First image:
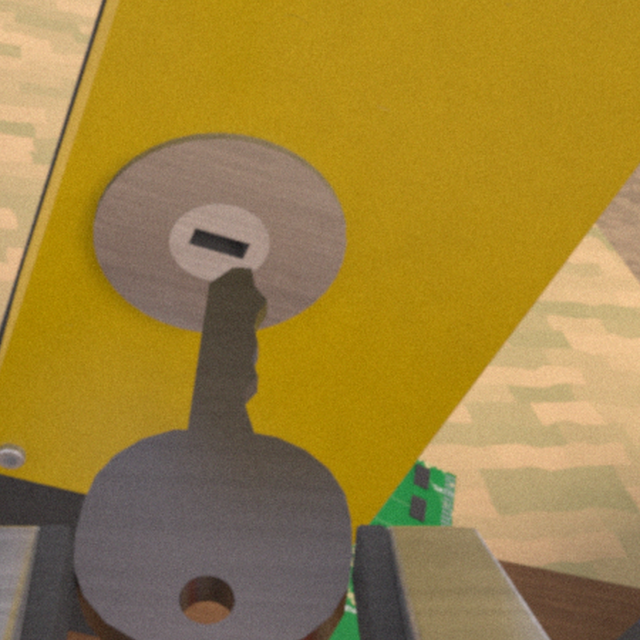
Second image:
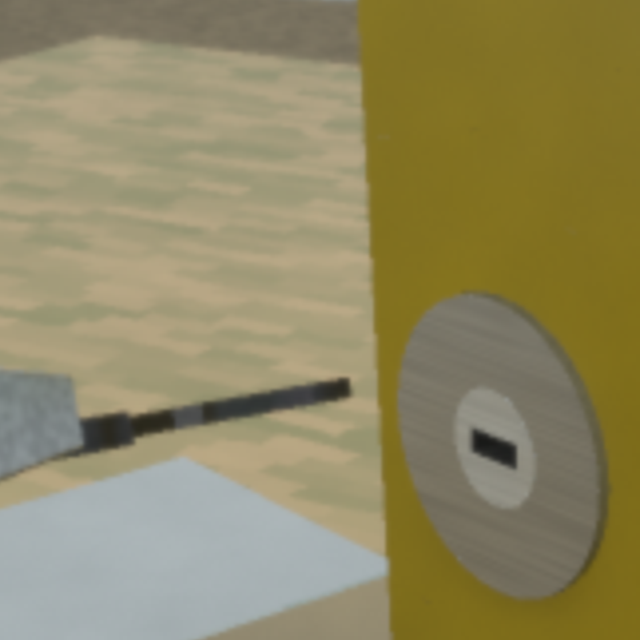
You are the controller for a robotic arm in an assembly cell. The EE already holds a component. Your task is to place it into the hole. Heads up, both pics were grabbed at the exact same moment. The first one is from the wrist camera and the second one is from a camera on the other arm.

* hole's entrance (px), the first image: (219, 243)
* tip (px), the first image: (242, 275)
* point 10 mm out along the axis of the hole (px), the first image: (217, 298)
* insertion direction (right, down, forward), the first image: [0.03, -0.61, 0.79]
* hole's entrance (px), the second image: (494, 448)
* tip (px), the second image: (345, 387)
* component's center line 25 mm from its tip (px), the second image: (104, 431)
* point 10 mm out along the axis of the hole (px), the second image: (415, 474)
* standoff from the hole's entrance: 17 mm
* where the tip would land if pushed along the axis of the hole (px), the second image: (486, 346)
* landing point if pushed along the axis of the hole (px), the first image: (243, 178)

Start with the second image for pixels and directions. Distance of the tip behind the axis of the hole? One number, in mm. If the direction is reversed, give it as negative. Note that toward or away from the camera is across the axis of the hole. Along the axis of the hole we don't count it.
-4

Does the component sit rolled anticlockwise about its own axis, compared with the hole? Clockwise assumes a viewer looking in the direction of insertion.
yes

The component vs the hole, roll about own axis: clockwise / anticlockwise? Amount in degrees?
anticlockwise, 19.2°

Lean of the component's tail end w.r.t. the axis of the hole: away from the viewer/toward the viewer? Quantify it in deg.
away, 2.6°

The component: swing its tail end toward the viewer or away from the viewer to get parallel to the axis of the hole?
toward

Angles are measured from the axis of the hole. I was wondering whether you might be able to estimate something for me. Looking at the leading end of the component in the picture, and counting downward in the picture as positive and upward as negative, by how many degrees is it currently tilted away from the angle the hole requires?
+5.4°

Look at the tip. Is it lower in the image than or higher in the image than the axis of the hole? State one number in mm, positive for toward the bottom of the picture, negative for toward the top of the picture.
-10

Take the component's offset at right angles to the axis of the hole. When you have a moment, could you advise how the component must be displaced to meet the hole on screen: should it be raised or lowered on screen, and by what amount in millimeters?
Lowered, 10 mm
